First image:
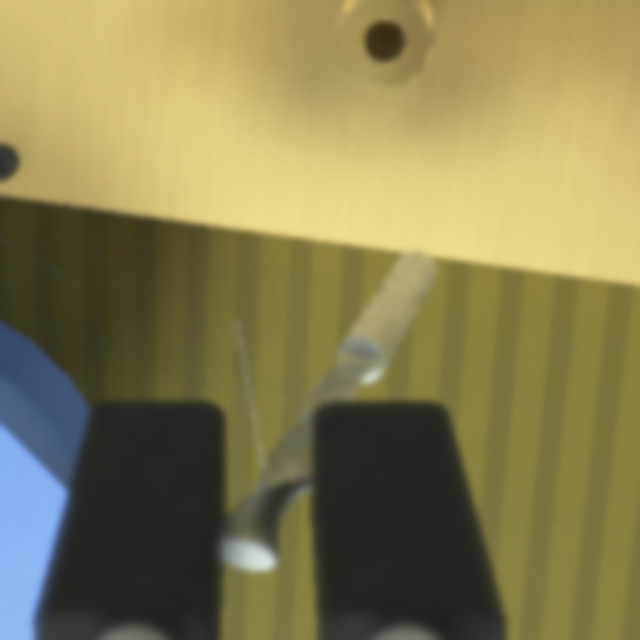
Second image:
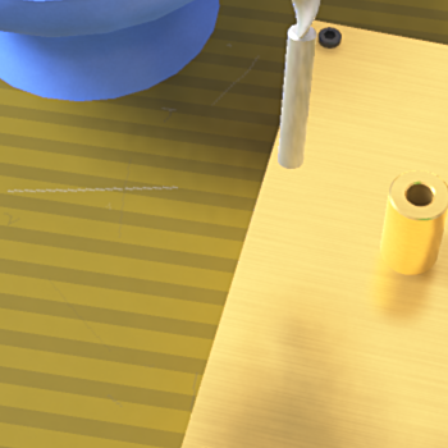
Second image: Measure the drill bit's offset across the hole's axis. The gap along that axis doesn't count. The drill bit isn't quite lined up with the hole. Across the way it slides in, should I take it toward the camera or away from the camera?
away
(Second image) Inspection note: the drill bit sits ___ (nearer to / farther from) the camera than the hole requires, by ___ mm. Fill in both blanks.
Nearer to, 4.8 mm
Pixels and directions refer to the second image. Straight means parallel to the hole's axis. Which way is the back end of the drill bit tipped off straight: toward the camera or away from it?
The back end is tipped away from the camera.
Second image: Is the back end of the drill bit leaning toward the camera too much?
No
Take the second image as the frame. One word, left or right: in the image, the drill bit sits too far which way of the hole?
left
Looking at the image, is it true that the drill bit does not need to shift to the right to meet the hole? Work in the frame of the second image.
No
